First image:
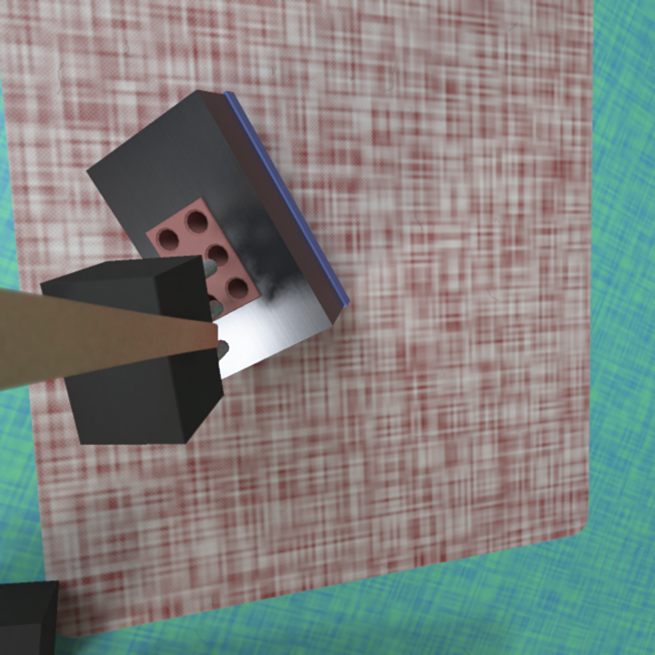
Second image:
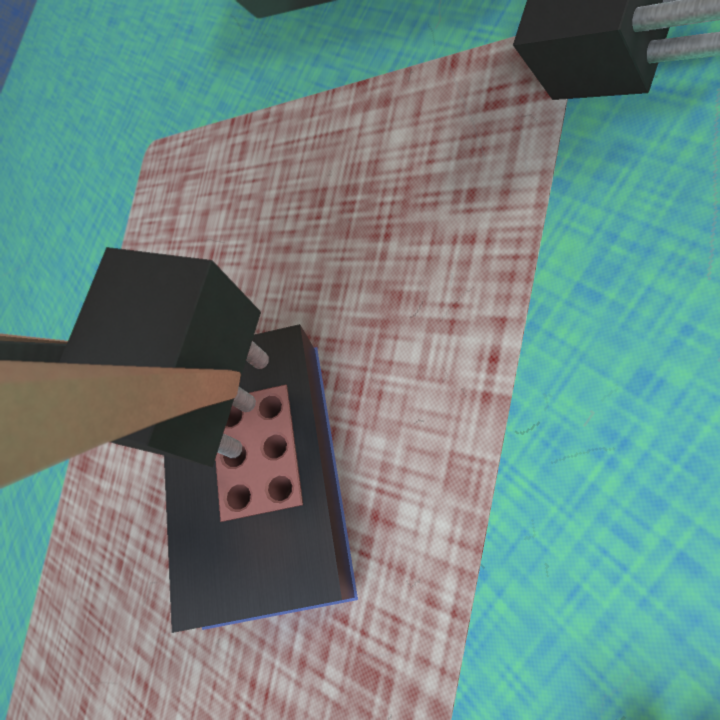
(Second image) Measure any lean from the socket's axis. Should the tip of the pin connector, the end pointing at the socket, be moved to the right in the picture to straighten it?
No

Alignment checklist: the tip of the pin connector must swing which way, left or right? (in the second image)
left

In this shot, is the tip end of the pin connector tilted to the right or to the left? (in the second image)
It's tilted to the right.

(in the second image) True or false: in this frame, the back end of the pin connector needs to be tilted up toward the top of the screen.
True

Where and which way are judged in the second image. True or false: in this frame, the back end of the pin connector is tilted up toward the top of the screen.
False

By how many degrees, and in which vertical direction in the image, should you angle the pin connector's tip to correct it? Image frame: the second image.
2° down

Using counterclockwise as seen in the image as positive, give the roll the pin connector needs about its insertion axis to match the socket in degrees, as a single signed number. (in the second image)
24

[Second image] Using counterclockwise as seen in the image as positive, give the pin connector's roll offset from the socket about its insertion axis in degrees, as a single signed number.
-24

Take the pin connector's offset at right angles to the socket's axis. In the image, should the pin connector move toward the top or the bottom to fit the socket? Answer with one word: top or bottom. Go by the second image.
bottom

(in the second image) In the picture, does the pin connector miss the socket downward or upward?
It misses upward in the picture.

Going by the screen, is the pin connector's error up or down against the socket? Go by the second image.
The error is up on the screen.

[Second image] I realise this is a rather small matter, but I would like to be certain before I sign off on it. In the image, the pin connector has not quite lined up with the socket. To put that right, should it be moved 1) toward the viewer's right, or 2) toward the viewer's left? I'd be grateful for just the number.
1
